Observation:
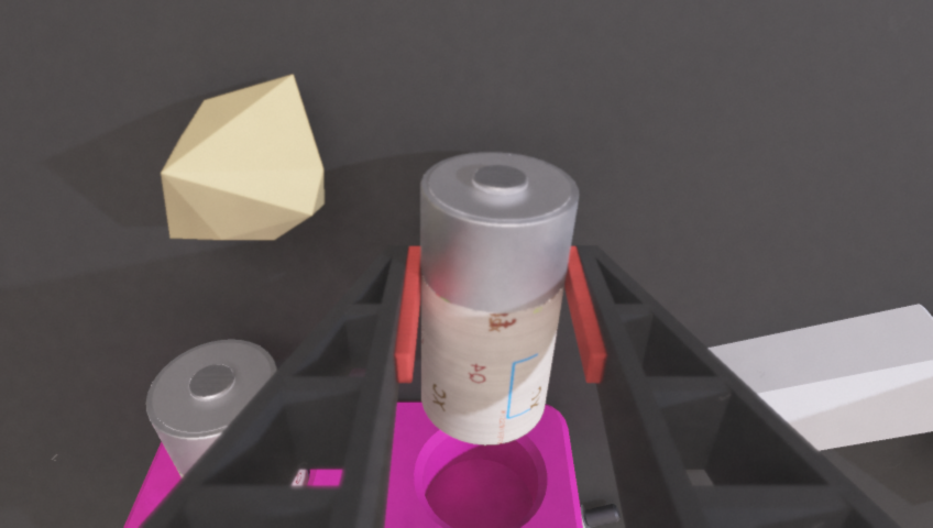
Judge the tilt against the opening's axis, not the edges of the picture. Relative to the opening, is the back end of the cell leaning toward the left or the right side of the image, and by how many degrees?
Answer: Toward the right side, 2 degrees
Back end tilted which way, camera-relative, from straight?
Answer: Away from the camera.
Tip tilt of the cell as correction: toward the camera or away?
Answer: As correction, the tip should be tilted 5° away from the camera.
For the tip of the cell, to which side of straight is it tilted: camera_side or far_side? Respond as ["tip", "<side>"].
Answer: ["tip", "camera_side"]
